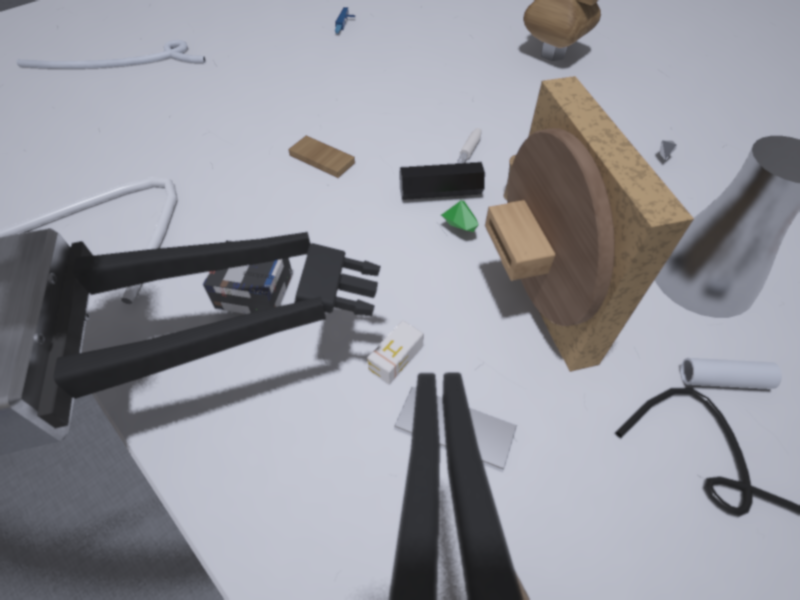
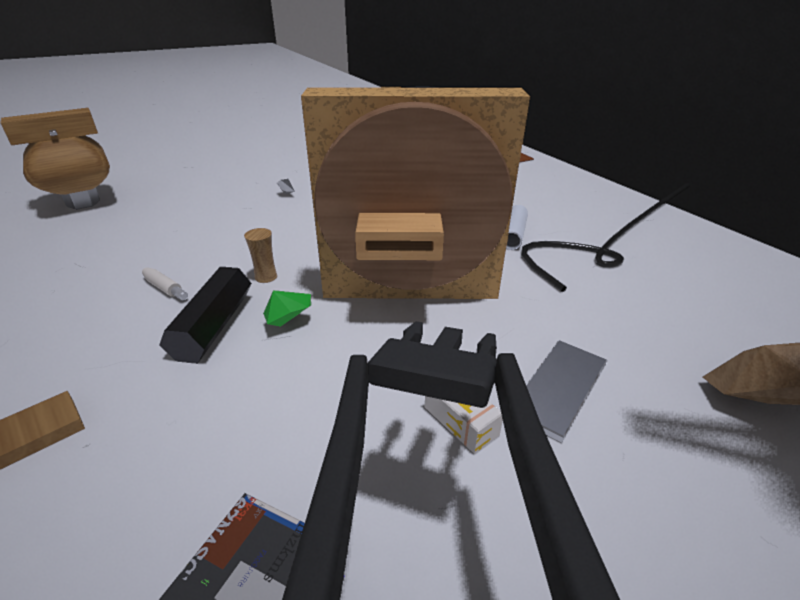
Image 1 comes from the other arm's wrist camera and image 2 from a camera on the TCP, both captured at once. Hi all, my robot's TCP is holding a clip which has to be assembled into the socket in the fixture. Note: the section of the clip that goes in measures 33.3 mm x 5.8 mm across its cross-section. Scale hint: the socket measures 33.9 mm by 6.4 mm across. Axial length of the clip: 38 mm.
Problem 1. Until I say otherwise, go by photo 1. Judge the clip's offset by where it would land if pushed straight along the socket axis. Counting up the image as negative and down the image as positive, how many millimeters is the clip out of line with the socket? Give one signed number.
+12.6 mm
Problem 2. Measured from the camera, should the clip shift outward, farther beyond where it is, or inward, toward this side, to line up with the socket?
Outward
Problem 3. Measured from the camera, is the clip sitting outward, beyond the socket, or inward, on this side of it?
Inward
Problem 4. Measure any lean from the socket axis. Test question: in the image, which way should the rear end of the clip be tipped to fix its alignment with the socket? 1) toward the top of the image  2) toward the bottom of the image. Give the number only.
2
